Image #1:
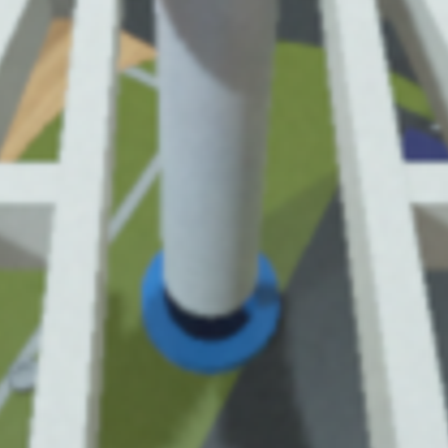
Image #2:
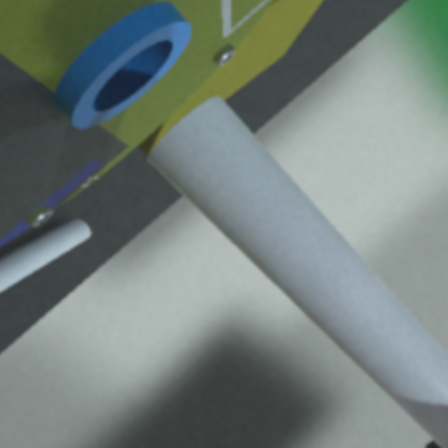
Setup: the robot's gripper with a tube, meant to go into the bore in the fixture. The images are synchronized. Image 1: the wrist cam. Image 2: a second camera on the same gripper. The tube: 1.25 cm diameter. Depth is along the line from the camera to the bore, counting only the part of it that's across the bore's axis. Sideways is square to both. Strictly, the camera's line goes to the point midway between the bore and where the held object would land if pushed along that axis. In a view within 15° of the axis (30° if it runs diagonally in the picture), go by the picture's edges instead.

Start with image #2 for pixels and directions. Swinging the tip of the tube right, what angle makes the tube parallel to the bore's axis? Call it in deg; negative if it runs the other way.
0

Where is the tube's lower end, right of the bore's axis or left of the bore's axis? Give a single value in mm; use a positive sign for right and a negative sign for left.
0.1
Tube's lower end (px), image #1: (210, 268)
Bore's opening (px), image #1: (210, 295)
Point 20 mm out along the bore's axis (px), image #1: (212, 215)
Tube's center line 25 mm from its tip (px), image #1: (213, 161)
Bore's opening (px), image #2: (134, 76)
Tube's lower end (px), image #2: (184, 128)
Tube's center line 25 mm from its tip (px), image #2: (325, 277)
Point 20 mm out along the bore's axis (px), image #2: (262, 212)
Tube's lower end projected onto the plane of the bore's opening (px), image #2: (134, 76)
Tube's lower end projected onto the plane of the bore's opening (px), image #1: (210, 295)
